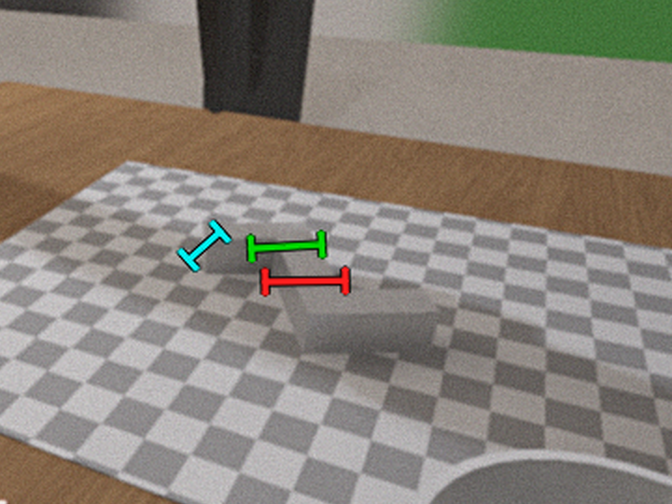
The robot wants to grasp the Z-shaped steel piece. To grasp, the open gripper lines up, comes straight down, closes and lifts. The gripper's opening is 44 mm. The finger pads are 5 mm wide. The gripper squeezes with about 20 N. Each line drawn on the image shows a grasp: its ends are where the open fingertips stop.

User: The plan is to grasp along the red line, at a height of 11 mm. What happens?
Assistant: It's held firmly, and lifts cleanly.
